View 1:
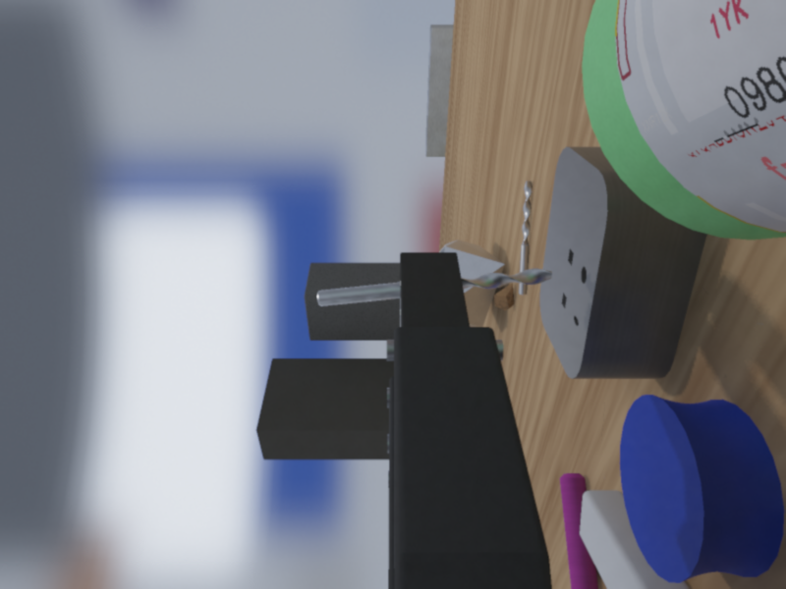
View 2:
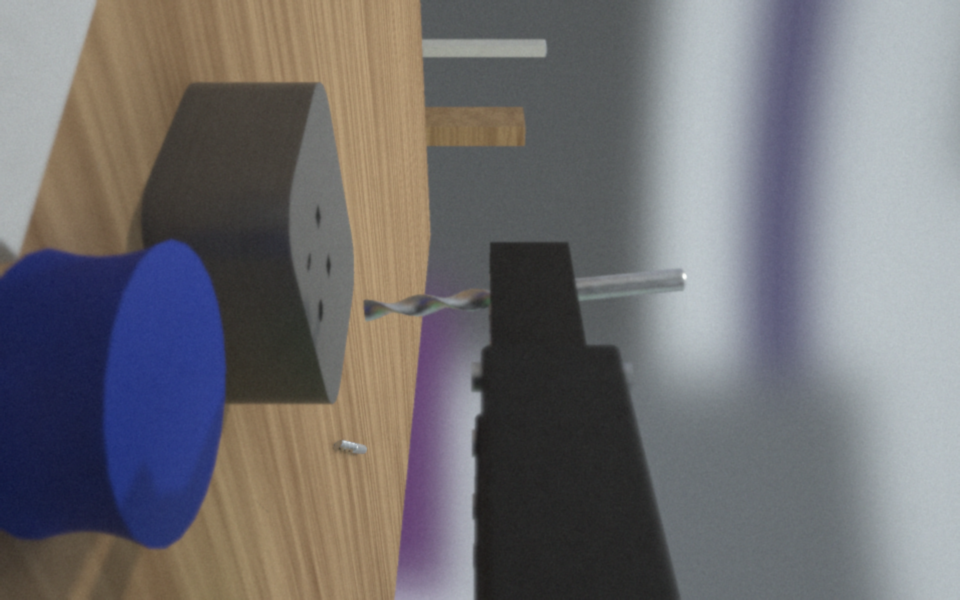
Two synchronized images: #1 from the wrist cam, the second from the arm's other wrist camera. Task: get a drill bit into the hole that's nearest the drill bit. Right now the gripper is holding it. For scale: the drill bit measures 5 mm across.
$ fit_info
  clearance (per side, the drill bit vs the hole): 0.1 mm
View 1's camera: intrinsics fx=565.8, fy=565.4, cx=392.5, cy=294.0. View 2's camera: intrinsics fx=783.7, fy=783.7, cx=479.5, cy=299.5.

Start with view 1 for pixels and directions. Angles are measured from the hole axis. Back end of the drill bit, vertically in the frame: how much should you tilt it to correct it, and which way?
6°, up
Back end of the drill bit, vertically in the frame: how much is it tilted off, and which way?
6°, down
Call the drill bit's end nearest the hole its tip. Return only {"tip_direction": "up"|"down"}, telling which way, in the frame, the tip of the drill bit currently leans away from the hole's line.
{"tip_direction": "up"}
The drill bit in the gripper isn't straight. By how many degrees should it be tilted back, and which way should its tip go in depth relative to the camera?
4°, tip away from the camera
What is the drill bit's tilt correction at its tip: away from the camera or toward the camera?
The tip needs 4° away from the camera.
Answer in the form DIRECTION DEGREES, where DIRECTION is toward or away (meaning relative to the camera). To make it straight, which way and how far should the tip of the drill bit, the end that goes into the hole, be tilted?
away 4
